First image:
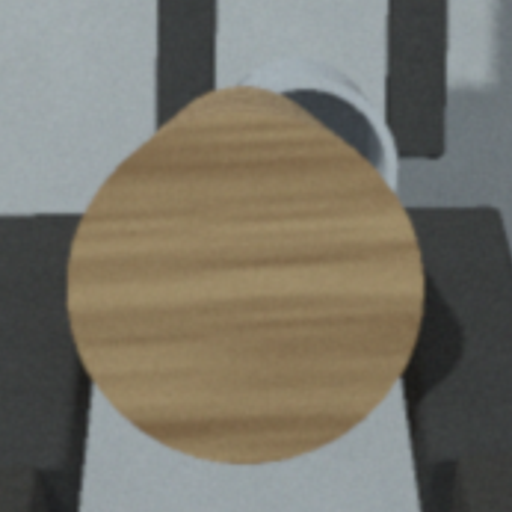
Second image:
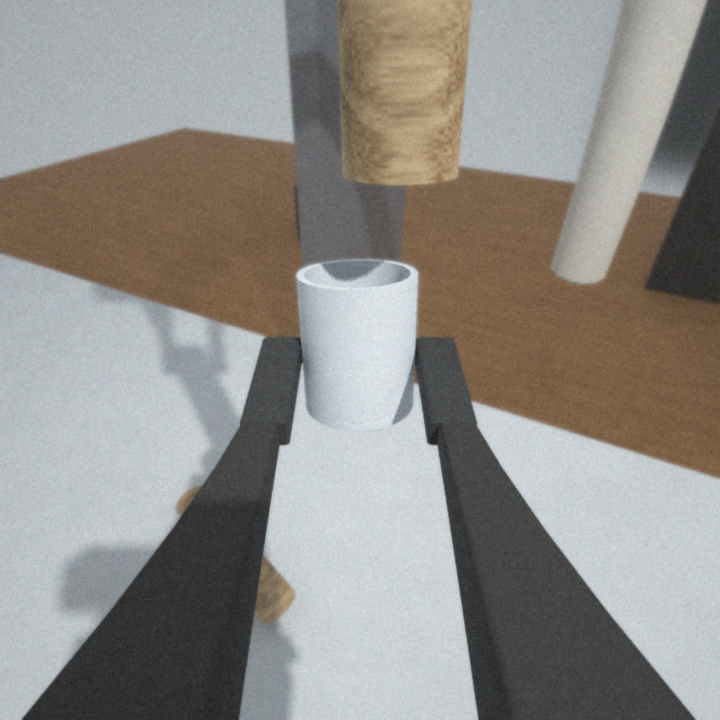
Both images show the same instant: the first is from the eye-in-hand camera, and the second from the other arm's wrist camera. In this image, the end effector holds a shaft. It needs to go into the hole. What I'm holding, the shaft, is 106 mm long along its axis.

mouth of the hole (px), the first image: (304, 171)
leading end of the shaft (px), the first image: (243, 174)
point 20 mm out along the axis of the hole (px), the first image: (310, 193)
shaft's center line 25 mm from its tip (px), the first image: (243, 190)
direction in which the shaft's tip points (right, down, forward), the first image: [-0.03, -0.18, 0.98]
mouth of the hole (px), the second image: (357, 272)
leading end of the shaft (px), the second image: (399, 174)
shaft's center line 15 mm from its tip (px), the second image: (401, 96)
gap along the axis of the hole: 22 mm
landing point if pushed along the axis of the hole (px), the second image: (398, 275)
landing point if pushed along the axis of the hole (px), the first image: (243, 151)
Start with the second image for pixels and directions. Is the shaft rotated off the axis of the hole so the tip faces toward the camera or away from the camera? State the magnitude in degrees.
5 degrees away
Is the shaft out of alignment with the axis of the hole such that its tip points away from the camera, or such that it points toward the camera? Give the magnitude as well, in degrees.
5 degrees away
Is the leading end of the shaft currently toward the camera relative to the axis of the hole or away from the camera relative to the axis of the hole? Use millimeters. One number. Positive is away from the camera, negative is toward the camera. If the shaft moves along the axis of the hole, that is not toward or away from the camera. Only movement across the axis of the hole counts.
-3
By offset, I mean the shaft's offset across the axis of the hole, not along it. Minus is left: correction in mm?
-10 mm
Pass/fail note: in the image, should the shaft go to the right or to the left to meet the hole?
To the left
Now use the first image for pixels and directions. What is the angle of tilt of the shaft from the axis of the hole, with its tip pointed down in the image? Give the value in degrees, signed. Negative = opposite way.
5
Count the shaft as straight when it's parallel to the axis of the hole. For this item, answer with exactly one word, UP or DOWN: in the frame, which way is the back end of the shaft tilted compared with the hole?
UP
